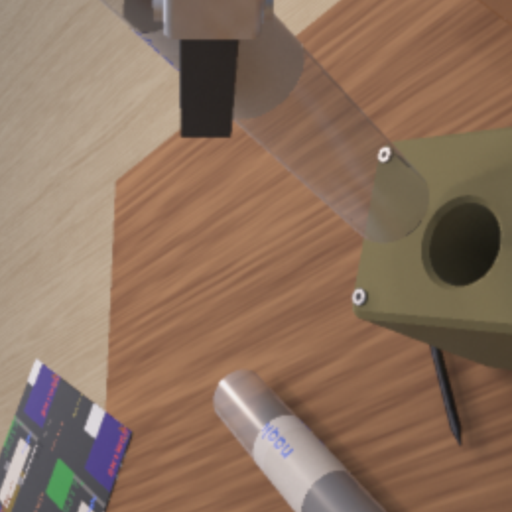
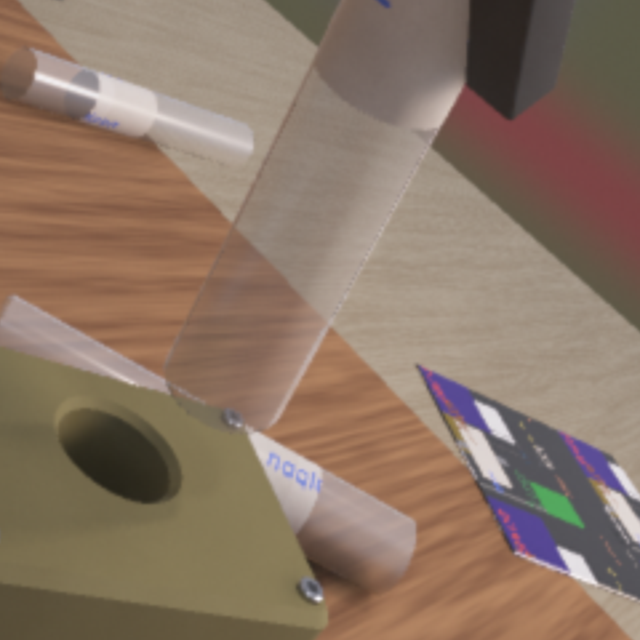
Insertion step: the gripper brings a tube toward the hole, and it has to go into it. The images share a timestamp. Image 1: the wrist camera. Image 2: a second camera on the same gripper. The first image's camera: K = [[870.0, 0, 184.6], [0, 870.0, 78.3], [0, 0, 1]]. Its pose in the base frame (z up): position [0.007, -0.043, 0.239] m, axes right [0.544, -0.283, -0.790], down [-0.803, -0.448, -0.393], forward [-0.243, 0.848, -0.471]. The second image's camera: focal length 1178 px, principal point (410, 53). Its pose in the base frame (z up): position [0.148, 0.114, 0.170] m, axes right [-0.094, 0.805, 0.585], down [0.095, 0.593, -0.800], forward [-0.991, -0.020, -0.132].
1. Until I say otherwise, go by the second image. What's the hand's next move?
Swing the tube's tail end 8 degrees to the right and 15 degrees further from the camera, pivoting on its tip. Move the tube 8.2 mm to the left and 1.7 mm nearer to the camera. Then slide it straight in.
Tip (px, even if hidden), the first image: (390, 205)
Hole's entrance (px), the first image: (460, 242)
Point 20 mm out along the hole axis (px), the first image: (408, 217)
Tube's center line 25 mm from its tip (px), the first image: (345, 160)
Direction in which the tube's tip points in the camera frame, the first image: [0.58, 0.52, 0.62]
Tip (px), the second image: (222, 388)
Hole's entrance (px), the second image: (119, 448)
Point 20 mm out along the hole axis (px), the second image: (184, 359)
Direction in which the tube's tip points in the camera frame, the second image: [-0.43, 0.82, 0.37]
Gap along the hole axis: 19.2 mm
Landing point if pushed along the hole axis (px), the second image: (160, 472)
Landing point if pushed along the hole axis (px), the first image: (439, 228)
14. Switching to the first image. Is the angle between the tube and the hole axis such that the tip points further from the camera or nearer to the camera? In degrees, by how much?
Further, 12 degrees
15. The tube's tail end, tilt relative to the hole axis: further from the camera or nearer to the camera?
Nearer
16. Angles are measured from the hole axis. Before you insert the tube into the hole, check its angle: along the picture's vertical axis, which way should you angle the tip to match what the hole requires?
Up
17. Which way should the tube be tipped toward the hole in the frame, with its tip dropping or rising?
rising
